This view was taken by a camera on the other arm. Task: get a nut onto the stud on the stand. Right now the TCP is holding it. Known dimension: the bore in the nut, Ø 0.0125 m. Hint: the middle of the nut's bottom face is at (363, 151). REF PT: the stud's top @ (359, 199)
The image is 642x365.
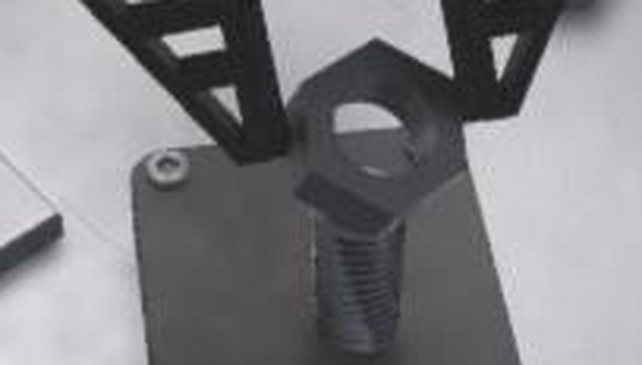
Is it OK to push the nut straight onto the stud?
No. Swing the nut's top 14° left and 23° away from the camera, pivoting on its leading end. Then slide it straight on.
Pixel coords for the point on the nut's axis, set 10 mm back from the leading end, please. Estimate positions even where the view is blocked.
(385, 125)
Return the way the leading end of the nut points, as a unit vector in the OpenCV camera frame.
[-0.18, 0.38, 0.91]
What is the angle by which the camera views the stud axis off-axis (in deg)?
41°
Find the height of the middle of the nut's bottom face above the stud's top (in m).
0.0089 m
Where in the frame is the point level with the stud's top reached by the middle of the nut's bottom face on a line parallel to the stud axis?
(361, 199)
